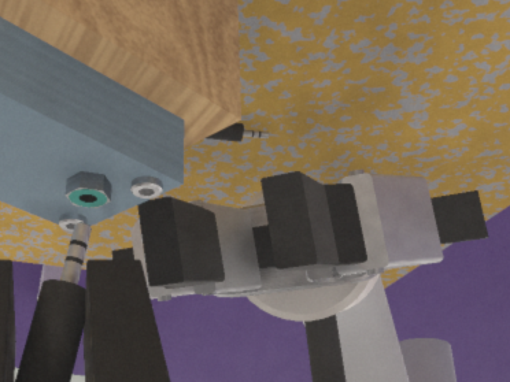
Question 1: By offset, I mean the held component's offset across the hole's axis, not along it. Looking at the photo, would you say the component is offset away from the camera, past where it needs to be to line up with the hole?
No
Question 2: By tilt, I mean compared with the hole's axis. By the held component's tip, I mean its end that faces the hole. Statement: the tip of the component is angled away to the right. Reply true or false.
true
